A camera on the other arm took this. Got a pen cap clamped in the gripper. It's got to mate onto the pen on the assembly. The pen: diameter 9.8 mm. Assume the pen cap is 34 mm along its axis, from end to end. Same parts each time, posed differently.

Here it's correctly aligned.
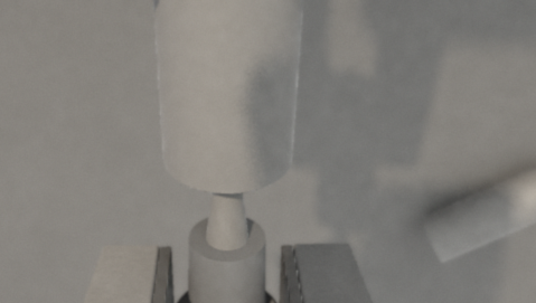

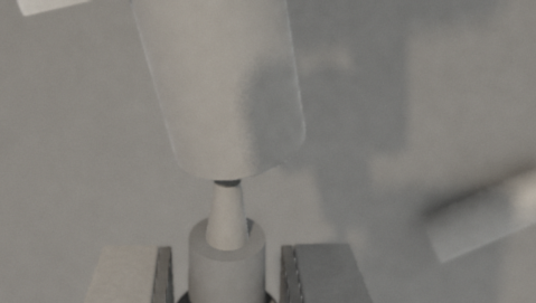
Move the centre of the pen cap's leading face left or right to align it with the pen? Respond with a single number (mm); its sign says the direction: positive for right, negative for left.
-1.3
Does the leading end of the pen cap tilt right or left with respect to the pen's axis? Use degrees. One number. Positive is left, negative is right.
-12

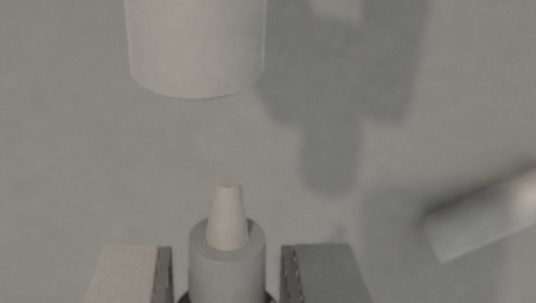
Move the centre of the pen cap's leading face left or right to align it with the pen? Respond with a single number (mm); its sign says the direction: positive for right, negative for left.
3.0
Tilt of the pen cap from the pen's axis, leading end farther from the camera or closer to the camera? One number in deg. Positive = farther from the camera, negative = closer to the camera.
2
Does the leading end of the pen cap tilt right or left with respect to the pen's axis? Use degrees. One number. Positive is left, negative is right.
0

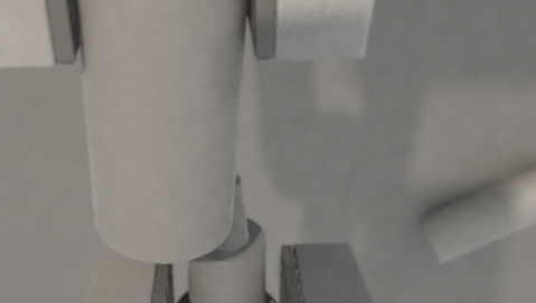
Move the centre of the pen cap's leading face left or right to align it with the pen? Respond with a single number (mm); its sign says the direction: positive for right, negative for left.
6.6
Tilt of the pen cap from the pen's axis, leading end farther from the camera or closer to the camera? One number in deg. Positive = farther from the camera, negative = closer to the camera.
2
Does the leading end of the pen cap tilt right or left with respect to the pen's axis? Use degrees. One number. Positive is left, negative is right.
3

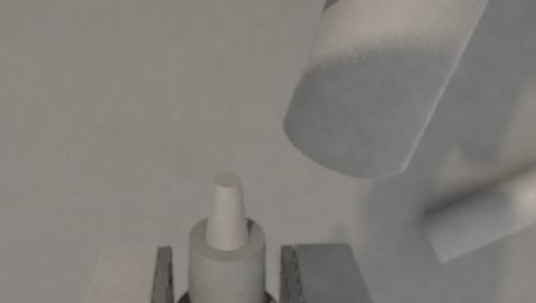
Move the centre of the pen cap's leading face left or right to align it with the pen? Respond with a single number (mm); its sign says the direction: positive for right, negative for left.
-12.0
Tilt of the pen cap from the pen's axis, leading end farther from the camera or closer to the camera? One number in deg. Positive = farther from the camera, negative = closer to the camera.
-3
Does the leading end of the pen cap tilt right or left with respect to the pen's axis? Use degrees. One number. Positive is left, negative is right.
15

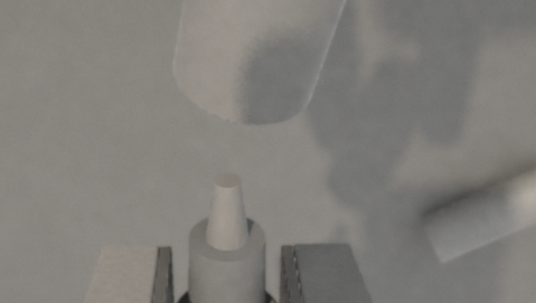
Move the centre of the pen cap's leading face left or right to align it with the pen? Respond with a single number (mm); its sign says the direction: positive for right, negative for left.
-1.4
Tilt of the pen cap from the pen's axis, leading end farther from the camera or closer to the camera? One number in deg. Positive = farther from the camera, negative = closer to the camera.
11
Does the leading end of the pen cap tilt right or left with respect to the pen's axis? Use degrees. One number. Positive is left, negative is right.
11

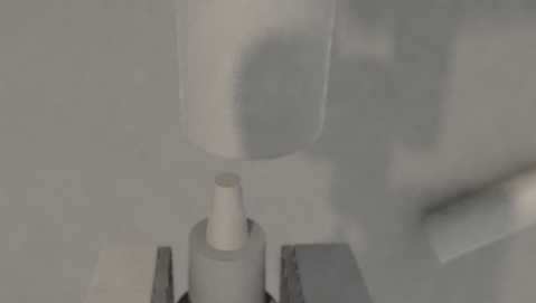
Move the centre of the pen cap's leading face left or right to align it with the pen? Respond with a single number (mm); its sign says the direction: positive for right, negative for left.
-2.4
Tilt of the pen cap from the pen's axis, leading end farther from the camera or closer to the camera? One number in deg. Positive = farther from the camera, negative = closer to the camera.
0
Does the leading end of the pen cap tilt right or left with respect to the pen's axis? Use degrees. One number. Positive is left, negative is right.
0
